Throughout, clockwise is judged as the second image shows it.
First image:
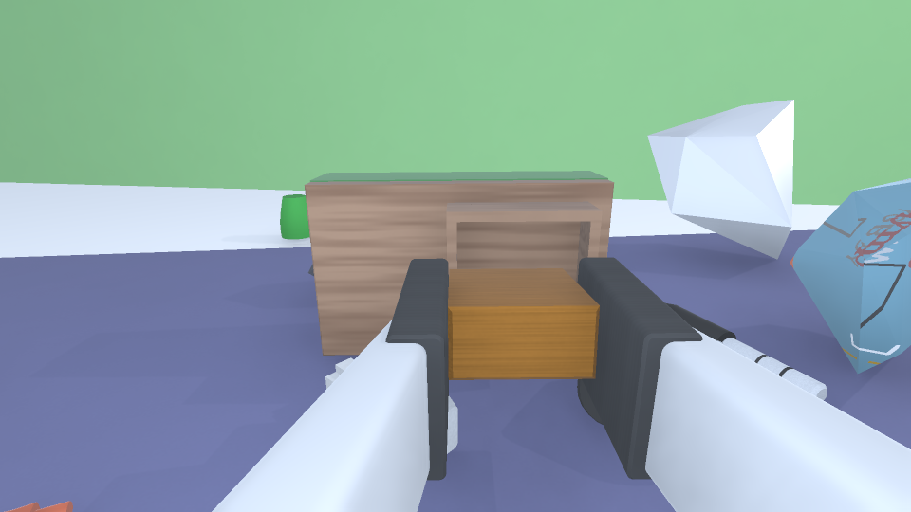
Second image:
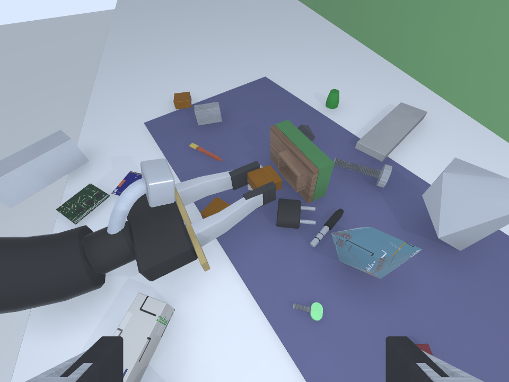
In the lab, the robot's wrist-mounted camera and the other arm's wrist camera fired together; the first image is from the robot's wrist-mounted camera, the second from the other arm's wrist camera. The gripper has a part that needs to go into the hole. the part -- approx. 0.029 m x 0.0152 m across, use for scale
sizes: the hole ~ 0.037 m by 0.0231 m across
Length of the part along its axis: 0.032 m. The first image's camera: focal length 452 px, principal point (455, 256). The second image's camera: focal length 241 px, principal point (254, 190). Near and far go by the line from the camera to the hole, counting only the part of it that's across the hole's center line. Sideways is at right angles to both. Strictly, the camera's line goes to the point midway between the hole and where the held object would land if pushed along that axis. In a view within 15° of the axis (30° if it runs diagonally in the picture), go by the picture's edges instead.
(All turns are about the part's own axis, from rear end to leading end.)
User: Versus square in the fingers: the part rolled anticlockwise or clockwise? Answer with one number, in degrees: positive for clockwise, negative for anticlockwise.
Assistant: 0.0

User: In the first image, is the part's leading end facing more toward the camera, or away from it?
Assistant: Away
